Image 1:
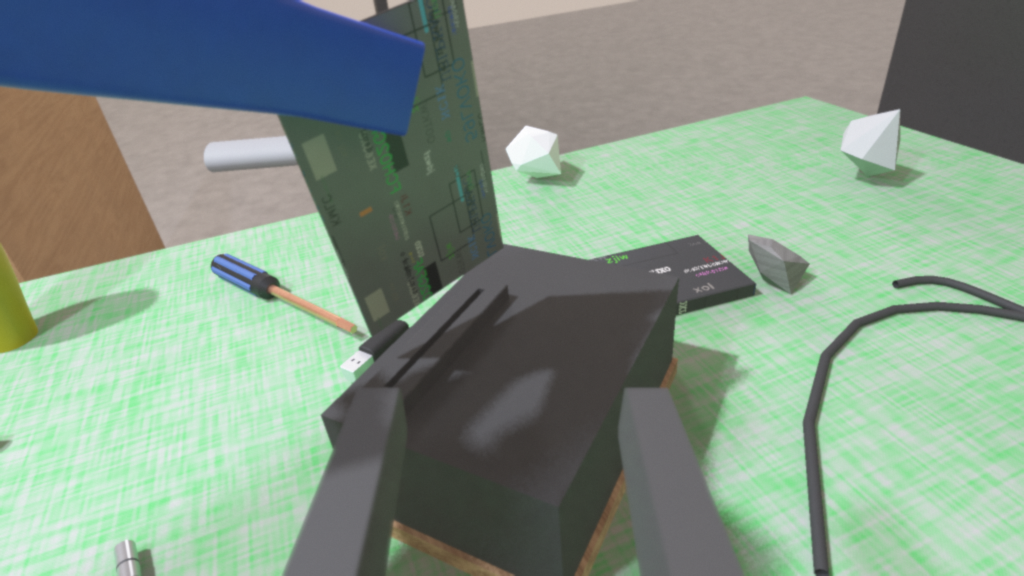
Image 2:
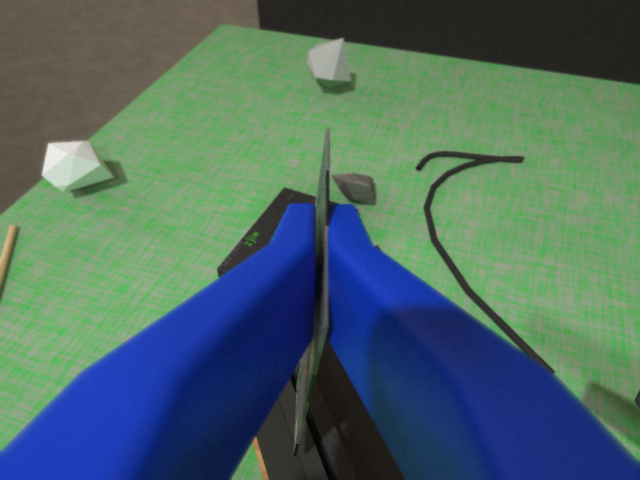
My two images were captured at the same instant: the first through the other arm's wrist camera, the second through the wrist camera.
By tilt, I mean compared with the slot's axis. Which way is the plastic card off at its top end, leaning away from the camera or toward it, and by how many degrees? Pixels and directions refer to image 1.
Toward the camera, 10°

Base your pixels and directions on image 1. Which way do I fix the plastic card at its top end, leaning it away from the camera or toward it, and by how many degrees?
Away from the camera, 10°

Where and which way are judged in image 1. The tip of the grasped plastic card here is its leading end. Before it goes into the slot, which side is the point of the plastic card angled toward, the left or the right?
It's angled toward the right.

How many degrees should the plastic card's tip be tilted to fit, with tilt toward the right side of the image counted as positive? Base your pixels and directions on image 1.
-4°

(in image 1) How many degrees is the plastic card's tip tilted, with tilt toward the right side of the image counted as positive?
4°

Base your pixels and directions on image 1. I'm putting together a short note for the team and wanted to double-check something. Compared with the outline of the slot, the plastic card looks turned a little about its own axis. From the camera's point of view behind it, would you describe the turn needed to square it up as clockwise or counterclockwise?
Counterclockwise

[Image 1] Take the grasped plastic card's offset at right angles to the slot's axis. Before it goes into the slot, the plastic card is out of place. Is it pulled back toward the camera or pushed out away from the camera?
Pushed out

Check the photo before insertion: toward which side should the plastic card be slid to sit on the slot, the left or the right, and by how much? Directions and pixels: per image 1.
The left, 3.2 mm

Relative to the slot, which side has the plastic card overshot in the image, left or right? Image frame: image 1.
Right
